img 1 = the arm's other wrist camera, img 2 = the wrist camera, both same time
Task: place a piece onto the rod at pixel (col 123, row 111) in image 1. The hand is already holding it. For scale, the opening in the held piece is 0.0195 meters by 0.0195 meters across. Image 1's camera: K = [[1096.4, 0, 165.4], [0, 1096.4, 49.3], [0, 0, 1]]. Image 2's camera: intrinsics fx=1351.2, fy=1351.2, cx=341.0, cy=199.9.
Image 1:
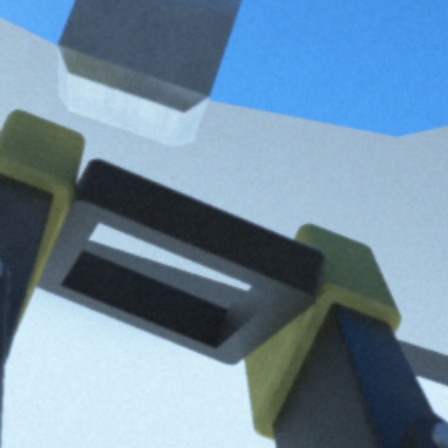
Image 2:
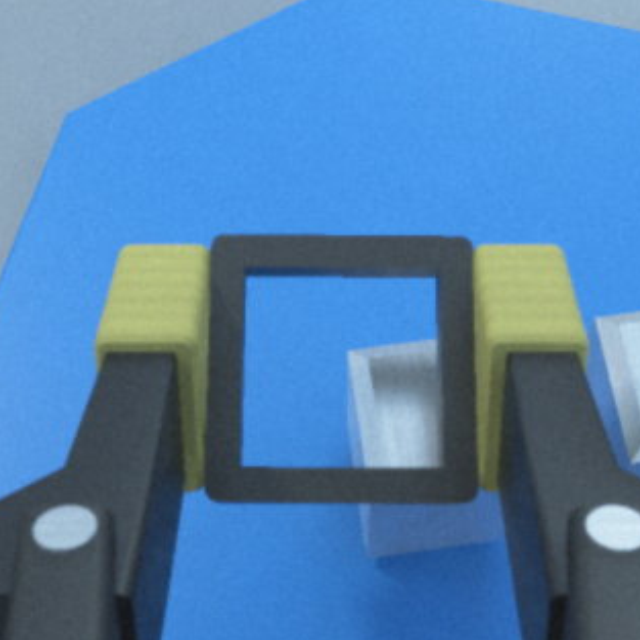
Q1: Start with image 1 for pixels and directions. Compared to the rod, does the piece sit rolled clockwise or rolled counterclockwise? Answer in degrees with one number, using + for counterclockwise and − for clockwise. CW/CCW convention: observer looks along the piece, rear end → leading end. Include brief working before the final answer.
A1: Across its leading end, its midline runs from (65, 203) to (283, 293)
Matched to the rod, that would run from (63, 210) to (288, 288)
So it's rolled about 8° clockwise
So: -8
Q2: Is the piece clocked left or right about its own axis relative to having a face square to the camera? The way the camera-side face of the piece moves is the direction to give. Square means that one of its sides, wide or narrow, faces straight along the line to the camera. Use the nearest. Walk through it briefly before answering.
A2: Across its leading end, its midline runs from (65, 203) to (283, 293)
Square to the camera, that would run from (63, 211) to (289, 287)
So it's rolled about 10° right
So: right
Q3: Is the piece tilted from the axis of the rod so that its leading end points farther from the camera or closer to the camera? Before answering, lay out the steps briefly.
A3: If it were straight, the piece would be seen about 78° from end-on
It's seen about 65° from end-on
Its rear end leans 78 - 65 = 13° closer to the camera, so its leading end points farther from the camera
So: farther
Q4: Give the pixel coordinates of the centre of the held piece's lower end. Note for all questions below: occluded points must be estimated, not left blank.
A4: (175, 249)
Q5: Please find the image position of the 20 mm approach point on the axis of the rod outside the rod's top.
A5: (62, 278)
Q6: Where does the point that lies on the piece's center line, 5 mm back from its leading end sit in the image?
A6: (162, 289)
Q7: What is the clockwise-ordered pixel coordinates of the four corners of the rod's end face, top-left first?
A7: (68, 73), (184, 113), (173, 146), (68, 110)
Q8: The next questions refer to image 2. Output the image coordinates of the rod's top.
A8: (436, 406)
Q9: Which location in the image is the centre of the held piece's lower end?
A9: (340, 372)
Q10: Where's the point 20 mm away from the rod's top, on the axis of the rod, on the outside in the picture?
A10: (449, 339)
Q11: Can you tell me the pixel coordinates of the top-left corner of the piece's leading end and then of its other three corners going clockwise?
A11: (214, 244), (466, 246), (472, 504), (207, 503)
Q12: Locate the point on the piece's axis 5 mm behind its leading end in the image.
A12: (342, 365)
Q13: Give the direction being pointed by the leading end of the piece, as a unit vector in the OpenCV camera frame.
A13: [-0.03, 0.25, 0.97]
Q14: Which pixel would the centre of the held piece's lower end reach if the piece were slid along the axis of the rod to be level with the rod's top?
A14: (341, 412)
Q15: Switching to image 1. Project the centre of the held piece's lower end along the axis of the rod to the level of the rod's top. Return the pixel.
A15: (210, 143)
